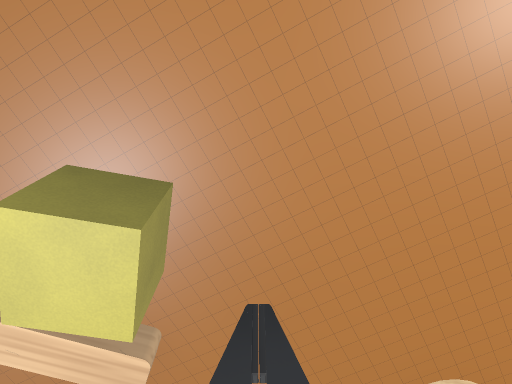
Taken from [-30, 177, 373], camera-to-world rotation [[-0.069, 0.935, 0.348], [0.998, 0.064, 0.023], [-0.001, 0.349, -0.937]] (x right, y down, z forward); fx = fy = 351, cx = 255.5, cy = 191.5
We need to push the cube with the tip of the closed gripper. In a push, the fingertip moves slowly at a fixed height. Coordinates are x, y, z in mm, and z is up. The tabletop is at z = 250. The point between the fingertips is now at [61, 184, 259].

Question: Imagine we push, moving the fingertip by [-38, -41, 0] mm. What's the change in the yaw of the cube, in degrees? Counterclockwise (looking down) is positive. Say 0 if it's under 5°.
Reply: 19
